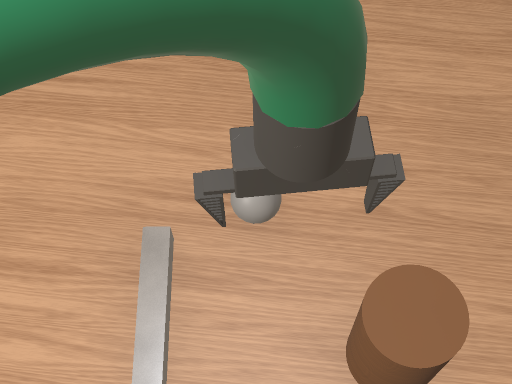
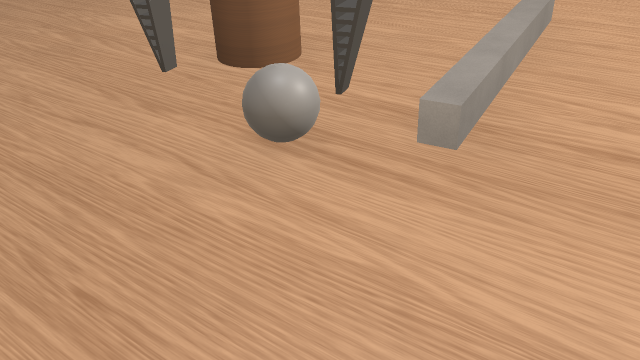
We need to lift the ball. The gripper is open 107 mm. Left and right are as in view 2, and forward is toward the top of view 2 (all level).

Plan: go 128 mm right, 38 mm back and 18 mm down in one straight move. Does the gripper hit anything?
Yes
